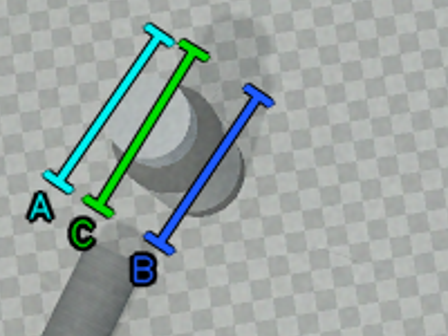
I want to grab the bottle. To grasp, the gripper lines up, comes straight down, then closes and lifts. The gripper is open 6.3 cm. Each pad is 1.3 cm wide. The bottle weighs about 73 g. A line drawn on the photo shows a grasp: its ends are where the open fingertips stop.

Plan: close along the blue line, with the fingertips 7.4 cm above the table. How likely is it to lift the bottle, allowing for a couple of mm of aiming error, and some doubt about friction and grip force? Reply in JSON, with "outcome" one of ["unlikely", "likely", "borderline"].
{"outcome": "unlikely"}
